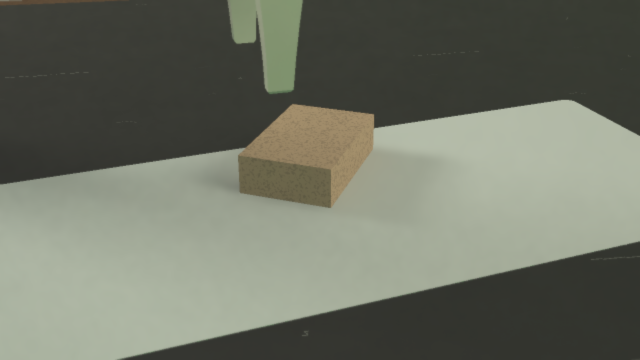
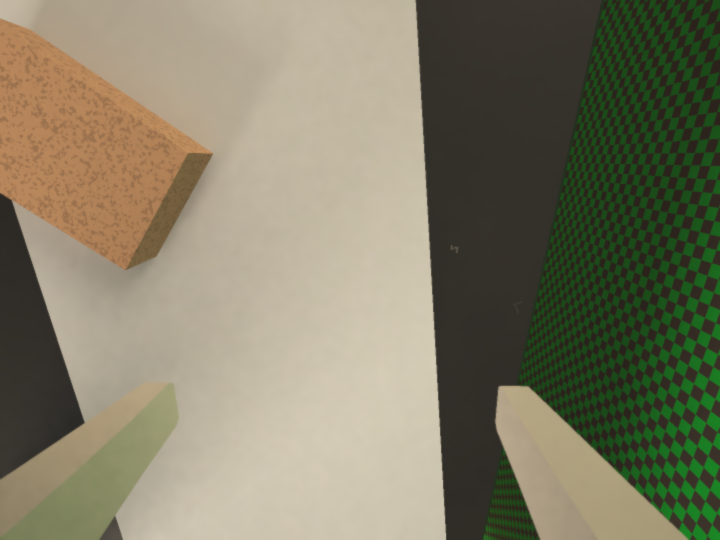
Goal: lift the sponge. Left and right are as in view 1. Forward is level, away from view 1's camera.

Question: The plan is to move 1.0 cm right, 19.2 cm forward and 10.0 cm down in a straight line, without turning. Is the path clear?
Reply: No.
